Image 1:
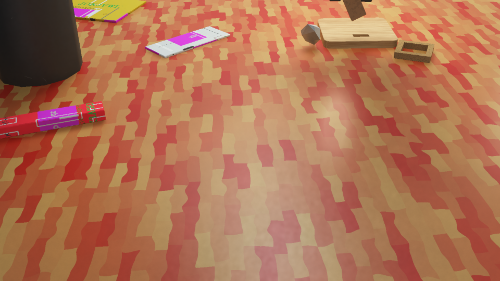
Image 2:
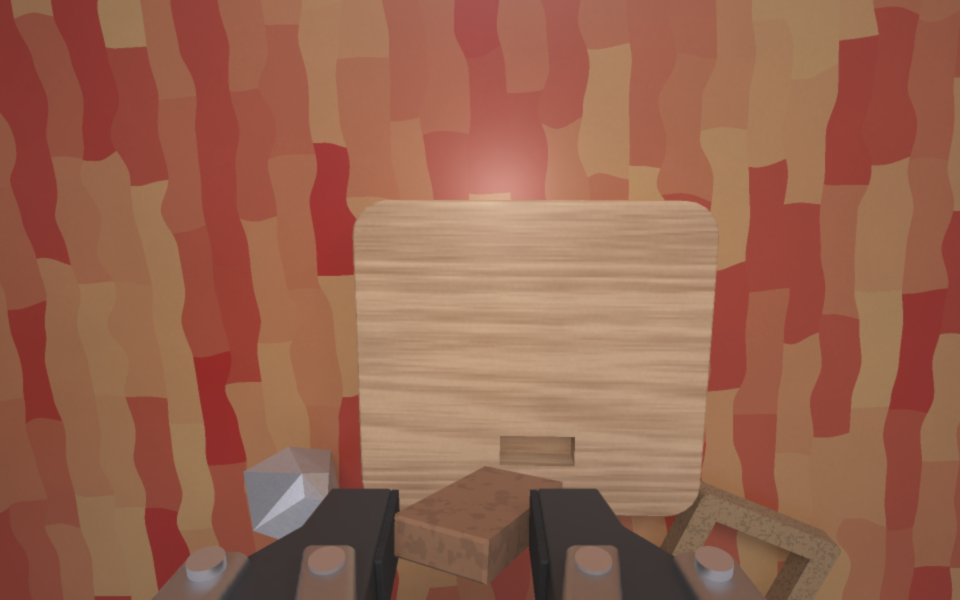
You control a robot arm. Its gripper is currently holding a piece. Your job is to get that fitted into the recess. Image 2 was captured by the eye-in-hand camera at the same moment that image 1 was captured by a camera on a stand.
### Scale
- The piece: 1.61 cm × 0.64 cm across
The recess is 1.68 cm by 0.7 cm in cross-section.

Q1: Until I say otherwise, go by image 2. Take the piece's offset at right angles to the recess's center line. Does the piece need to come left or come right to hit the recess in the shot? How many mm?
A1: Right, 4 mm

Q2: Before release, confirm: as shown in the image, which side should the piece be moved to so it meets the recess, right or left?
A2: Right

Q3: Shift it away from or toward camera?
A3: Away

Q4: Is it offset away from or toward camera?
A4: Toward

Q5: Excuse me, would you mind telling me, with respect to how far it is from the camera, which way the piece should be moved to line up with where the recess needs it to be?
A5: Farther from the camera

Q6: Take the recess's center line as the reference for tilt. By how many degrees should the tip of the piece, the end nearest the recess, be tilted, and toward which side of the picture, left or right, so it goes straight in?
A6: 24° to the left

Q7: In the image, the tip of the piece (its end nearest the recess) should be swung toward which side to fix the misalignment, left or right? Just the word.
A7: left

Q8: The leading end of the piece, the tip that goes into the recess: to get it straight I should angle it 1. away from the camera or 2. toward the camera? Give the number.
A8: 2

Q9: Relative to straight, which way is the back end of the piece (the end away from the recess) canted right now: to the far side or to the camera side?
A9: Camera side
